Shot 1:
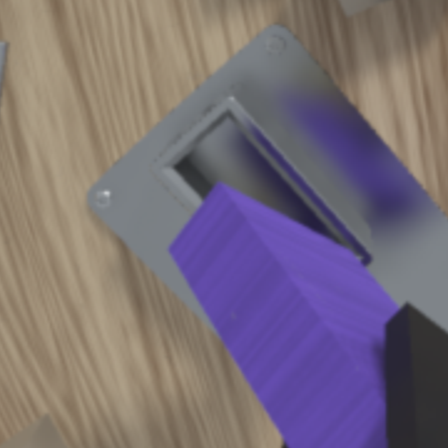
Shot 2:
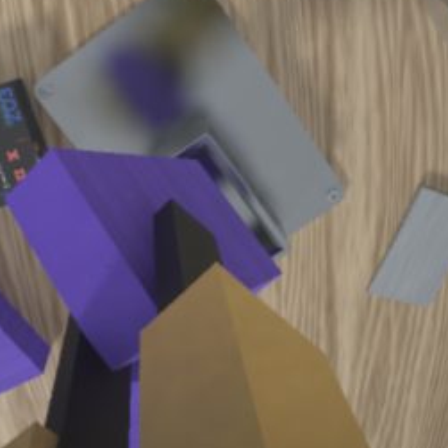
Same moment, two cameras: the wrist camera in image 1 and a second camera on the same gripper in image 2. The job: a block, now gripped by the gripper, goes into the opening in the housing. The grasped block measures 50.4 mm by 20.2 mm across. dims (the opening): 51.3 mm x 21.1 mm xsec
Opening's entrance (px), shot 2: (219, 216)
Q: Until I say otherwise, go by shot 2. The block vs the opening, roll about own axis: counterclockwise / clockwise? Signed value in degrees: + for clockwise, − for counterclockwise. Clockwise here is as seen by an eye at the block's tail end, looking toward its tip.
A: -9
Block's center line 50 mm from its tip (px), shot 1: (368, 387)
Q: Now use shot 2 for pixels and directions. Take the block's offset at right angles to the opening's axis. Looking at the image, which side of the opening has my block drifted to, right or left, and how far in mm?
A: Left, 1.6 mm
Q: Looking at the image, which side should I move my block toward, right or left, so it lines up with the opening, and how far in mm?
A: Right, 1.6 mm
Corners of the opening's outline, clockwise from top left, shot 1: (170, 169), (227, 118), (352, 257), (295, 301)
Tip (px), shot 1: (265, 249)
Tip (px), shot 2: (218, 232)
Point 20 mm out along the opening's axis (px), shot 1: (255, 240)
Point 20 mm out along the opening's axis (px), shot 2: (224, 240)
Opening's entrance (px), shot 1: (262, 213)
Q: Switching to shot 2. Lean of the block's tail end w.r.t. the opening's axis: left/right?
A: Left
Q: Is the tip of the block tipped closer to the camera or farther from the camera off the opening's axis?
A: Farther
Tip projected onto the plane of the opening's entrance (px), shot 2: (214, 209)
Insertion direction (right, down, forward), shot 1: [-0.04, -0.42, 0.90]
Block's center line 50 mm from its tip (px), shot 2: (147, 247)
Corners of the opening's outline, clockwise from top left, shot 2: (158, 181), (204, 150), (277, 248), (233, 276)
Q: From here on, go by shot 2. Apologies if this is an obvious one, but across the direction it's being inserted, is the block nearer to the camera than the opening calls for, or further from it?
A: nearer
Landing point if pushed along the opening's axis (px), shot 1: (271, 223)
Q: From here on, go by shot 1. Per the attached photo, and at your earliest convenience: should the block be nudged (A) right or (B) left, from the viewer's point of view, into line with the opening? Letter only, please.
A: B
